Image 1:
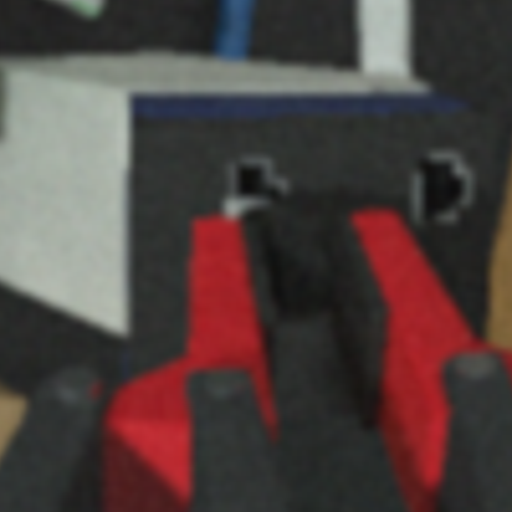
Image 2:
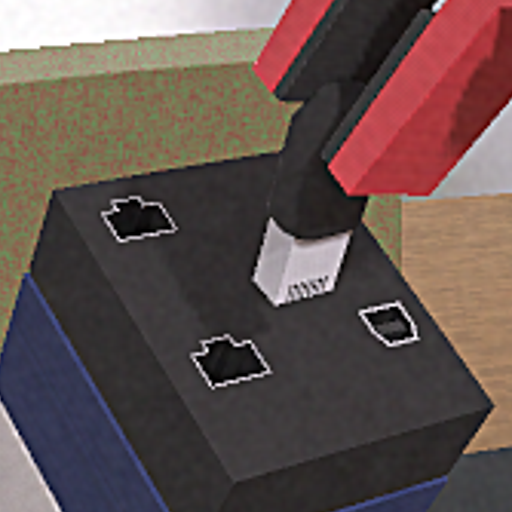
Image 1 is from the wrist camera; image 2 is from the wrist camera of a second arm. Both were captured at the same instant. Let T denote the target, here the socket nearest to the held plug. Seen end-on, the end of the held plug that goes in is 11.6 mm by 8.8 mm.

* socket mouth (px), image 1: (250, 195)
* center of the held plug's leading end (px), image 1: (245, 232)
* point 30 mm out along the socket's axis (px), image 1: (267, 229)
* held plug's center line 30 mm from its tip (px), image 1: (290, 268)
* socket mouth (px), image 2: (231, 364)
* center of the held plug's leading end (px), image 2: (292, 285)
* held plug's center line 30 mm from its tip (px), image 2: (336, 140)
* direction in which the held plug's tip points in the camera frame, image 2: [-0.20, 0.61, 0.77]
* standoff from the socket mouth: 23.5 mm
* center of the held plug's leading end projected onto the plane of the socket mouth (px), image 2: (249, 374)
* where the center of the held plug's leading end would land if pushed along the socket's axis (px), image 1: (233, 205)
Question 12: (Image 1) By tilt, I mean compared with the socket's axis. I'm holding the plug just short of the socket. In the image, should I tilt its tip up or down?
Up
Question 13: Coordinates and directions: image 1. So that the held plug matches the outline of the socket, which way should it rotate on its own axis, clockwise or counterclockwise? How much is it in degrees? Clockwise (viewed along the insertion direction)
clockwise, 1 degree
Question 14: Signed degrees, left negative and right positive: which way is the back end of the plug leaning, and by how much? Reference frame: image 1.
+7°
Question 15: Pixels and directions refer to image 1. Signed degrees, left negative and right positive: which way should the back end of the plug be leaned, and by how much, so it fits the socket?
-7°
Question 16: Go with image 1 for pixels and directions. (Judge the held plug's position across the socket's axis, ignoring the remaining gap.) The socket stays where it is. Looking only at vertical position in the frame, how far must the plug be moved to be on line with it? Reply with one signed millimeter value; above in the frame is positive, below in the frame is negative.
+1.9 mm
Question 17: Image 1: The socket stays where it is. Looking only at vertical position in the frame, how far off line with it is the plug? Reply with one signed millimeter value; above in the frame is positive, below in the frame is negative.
-1.9 mm
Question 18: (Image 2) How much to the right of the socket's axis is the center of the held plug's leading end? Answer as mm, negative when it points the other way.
3.6
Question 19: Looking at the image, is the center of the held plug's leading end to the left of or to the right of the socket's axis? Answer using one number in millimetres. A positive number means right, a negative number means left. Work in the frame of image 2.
3.6
